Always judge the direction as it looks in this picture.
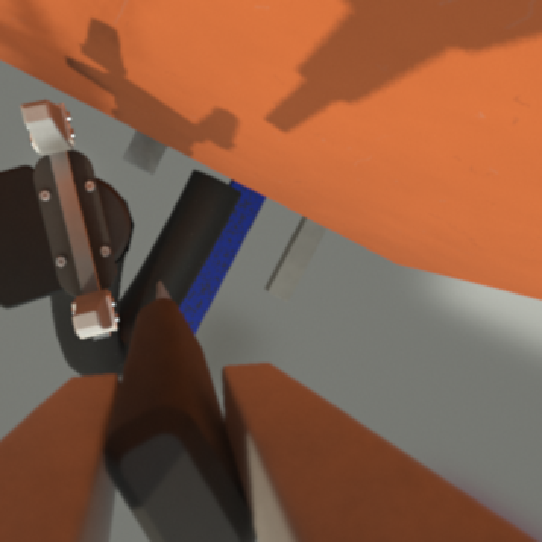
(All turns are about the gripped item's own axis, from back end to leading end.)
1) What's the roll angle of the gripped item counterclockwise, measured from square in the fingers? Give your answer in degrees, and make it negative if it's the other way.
26
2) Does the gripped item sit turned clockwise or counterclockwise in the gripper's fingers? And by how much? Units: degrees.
26° counterclockwise
